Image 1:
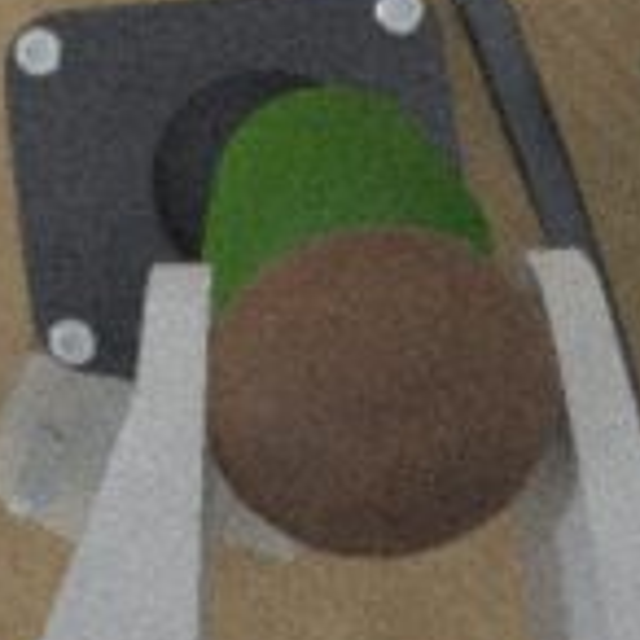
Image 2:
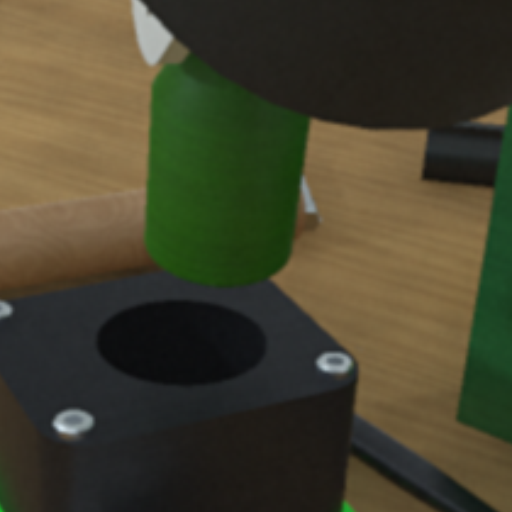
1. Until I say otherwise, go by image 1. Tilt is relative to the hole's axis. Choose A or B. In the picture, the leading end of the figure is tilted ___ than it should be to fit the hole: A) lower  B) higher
B
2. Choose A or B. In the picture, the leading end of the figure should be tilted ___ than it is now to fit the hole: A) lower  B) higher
A
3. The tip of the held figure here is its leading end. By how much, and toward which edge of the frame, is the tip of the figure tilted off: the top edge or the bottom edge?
9° toward the top edge
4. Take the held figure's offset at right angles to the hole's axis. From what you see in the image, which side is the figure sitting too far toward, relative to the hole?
The right
